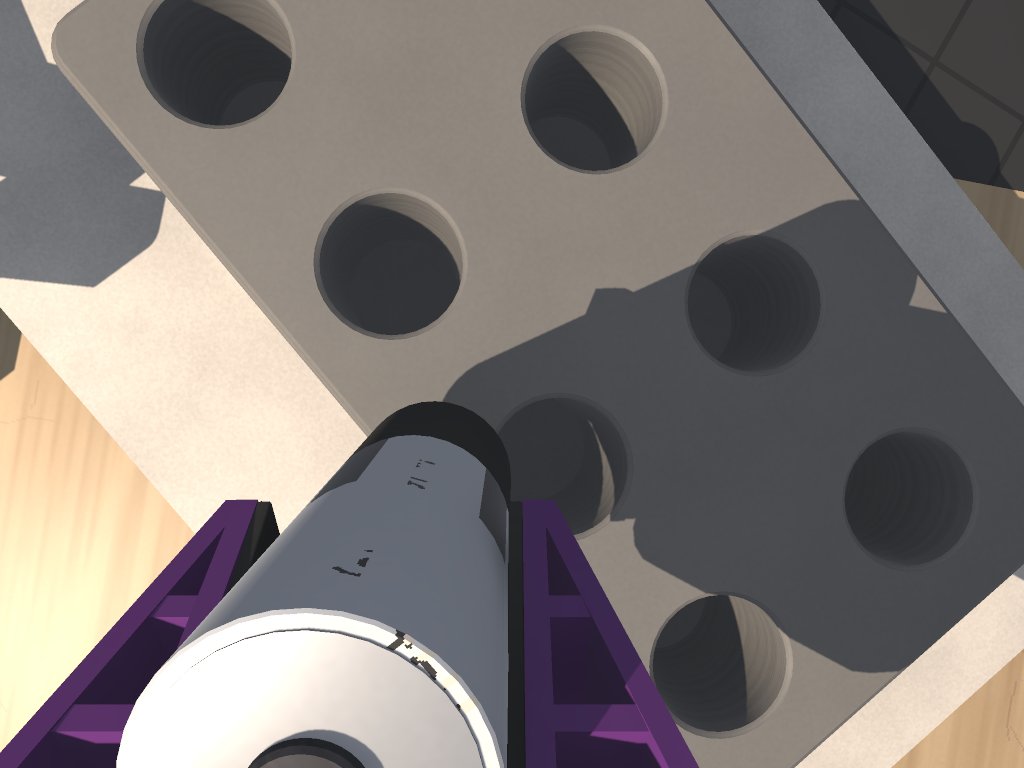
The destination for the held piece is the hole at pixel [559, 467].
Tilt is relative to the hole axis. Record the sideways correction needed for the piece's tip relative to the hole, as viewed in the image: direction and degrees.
Left, 5°

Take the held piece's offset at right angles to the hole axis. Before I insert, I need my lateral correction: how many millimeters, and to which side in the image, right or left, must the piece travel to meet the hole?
19.3 mm, right

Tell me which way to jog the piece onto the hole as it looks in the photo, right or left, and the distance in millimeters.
Right, 19.3 millimeters

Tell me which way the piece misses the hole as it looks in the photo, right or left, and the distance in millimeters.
Left, 19.3 millimeters

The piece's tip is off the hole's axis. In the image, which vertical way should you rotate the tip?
Down
